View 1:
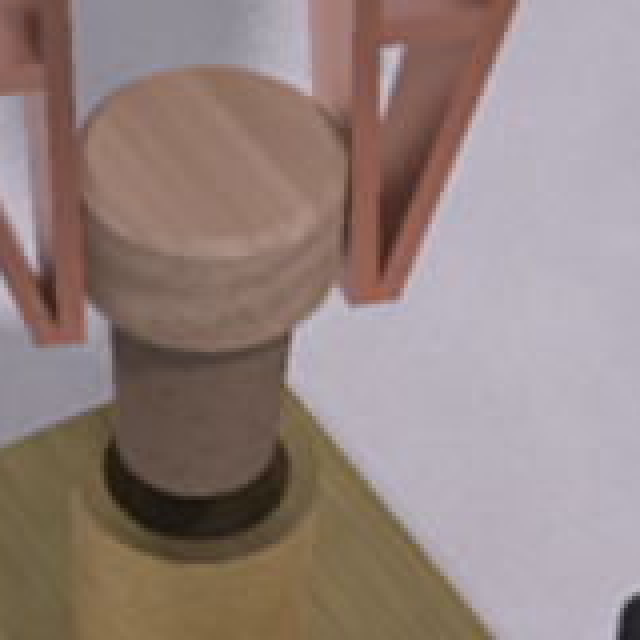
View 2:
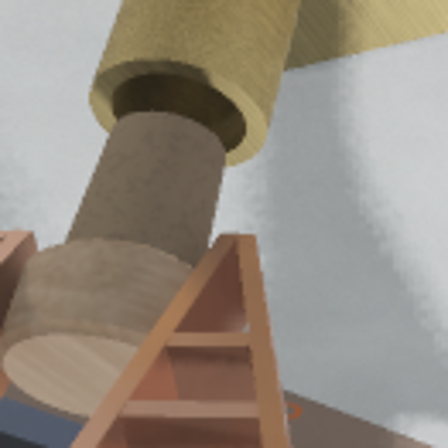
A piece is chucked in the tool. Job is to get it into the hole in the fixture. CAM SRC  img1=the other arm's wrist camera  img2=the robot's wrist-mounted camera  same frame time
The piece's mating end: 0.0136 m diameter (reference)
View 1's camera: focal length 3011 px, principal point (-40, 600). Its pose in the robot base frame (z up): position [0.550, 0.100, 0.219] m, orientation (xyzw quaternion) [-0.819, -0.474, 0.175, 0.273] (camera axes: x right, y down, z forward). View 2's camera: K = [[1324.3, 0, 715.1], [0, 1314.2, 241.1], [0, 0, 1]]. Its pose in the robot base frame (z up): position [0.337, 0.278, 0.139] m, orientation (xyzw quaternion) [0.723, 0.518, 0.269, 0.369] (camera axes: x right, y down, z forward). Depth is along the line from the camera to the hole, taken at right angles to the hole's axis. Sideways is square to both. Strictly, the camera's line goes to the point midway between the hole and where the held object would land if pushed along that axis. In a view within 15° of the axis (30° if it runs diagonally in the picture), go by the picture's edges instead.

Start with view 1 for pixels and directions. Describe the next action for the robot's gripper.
It's lined up and straight, so slide it straight in.
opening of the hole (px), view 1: (196, 468)
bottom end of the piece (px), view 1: (195, 434)
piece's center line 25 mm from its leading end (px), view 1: (207, 198)
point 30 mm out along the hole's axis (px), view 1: (211, 188)
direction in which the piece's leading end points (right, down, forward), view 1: [0.03, 0.61, 0.79]
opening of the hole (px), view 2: (179, 117)
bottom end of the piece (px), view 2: (169, 147)
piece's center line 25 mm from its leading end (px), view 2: (110, 338)
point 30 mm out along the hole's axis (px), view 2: (110, 343)
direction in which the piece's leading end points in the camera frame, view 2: [-0.01, -0.81, 0.58]
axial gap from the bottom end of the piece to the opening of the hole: 0.4 cm
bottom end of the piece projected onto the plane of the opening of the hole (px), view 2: (177, 118)
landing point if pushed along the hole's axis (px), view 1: (193, 470)
